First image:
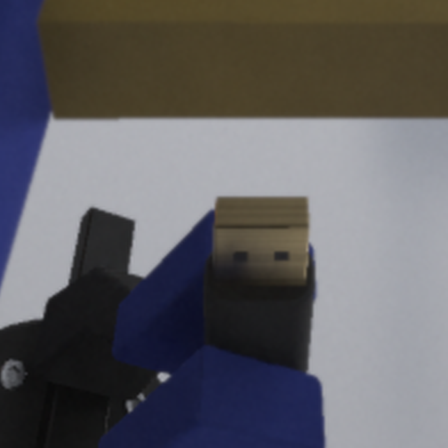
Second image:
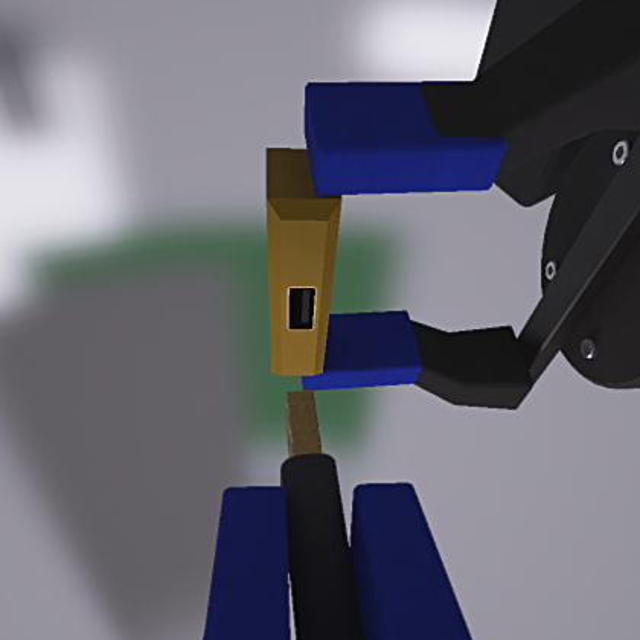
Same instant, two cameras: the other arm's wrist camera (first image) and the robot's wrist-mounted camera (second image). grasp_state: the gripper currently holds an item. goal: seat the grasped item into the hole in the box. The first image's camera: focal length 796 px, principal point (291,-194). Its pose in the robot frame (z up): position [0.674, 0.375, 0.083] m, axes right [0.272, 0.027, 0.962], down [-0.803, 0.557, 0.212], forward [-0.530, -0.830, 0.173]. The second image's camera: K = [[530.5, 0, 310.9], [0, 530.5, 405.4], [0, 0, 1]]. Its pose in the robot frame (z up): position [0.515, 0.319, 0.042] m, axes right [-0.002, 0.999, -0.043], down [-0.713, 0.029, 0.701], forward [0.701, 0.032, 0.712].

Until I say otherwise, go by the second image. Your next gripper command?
Tilt the item's rear end 4° to the left, pivoting on its tip. Move the item 1.3 mm to the right and 3.1 mm away from the viewer. Then push it straight in.
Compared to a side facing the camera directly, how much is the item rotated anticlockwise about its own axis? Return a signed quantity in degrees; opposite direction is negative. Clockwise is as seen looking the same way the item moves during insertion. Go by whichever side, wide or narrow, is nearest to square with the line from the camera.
-5
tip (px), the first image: (262,210)
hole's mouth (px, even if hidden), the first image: (294,86)
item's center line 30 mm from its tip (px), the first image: (257,350)
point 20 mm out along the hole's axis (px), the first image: (287,197)
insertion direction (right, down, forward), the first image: [0.04, -0.86, -0.51]
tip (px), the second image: (298,409)
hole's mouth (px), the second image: (301,309)
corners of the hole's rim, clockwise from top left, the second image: (289,287), (315,287), (312,329), (288,329)
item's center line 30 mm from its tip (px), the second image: (321,587)
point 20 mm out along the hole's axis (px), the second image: (305,393)
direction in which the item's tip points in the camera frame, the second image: [-0.12, -0.85, 0.51]
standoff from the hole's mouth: 25.0 mm
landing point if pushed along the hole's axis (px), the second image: (294,299)
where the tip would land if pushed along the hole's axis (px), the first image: (266,75)
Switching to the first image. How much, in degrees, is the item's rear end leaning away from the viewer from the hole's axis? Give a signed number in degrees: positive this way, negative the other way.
-4
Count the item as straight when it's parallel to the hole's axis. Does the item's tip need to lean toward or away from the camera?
It needs to lean toward the camera.
